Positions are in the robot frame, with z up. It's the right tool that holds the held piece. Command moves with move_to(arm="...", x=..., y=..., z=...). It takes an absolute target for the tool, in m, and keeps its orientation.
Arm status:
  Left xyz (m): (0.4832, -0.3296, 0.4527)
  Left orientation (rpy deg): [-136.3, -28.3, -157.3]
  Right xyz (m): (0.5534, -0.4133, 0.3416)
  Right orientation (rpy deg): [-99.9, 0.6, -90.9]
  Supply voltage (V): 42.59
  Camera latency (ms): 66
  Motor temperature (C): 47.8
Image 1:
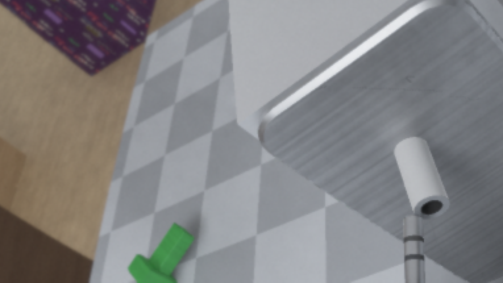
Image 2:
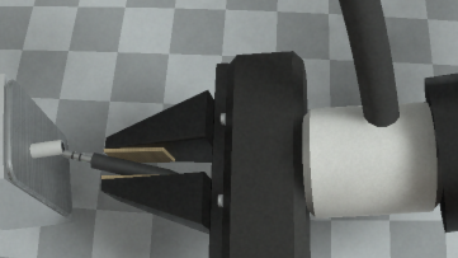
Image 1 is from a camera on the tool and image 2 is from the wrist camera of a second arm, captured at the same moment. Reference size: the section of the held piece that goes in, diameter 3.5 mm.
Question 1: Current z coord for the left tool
0.4527
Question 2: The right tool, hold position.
move_to(arm="right", x=0.5534, y=-0.4133, z=0.3416)
